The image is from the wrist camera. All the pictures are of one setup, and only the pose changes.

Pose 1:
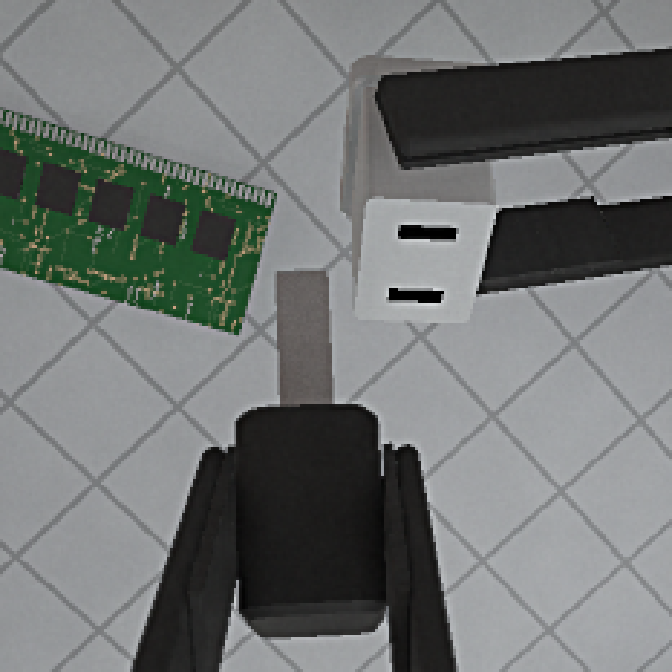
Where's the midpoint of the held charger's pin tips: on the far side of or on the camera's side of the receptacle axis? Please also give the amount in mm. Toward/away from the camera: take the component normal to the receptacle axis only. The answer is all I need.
Camera's side, 2.0 mm

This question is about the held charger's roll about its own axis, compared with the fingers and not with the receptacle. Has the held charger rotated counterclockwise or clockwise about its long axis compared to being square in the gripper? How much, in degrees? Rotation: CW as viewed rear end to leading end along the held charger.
Clockwise, 0.3°
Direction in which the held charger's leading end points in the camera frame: [-0.07, -0.97, 0.24]
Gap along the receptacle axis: 5.7 mm

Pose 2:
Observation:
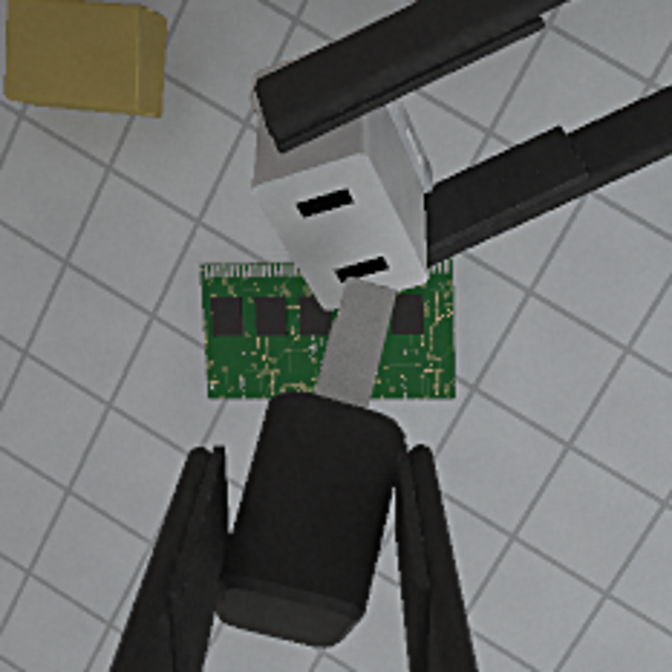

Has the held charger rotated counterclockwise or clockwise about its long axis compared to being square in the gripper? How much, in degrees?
Clockwise, 9.0°
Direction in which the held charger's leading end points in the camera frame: [0.19, -0.91, 0.35]
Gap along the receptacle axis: 13.3 mm

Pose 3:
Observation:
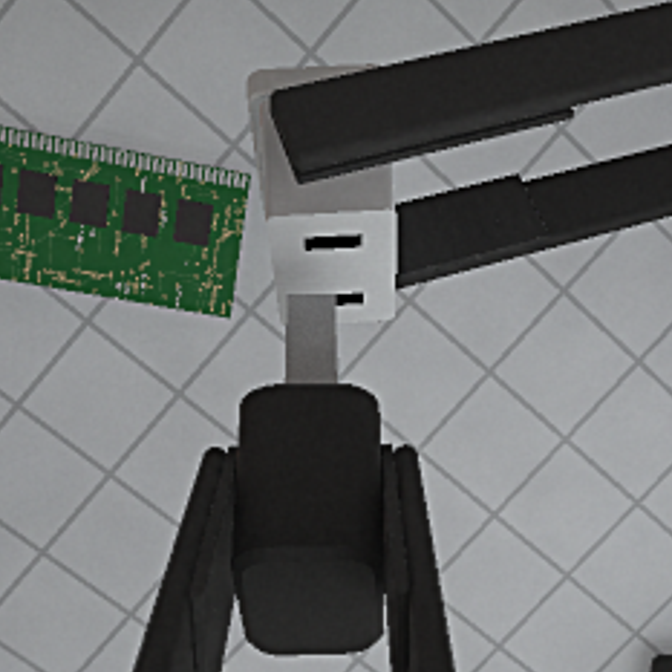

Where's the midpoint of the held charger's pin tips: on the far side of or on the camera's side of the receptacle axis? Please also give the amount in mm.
Far side, 3.5 mm

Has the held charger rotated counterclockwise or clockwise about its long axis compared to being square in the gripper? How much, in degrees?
Counterclockwise, 0.4°
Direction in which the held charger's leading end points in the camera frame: [-0.06, -0.83, 0.56]
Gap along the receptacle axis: 6.5 mm

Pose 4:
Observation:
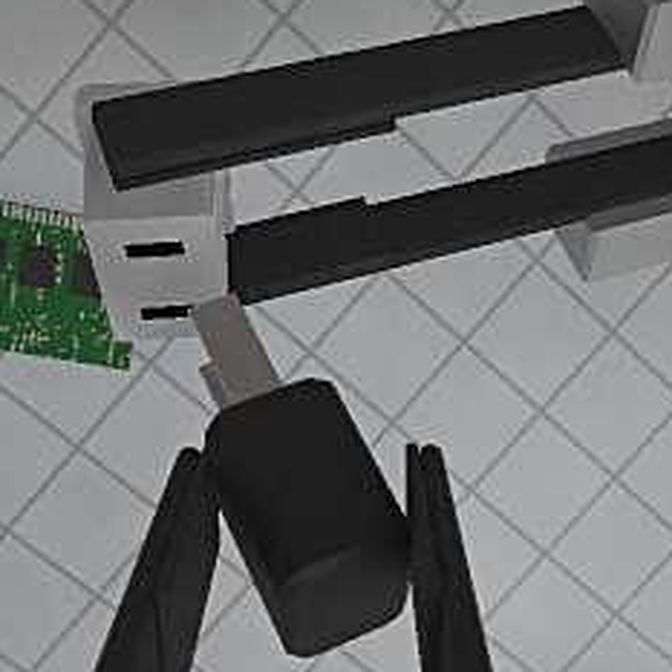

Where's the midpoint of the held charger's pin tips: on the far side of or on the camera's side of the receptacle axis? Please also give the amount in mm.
Camera's side, 1.5 mm

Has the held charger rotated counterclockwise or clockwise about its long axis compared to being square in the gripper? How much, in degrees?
Clockwise, 0.6°
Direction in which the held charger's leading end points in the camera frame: [-0.46, -0.79, 0.41]
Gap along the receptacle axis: 9.9 mm
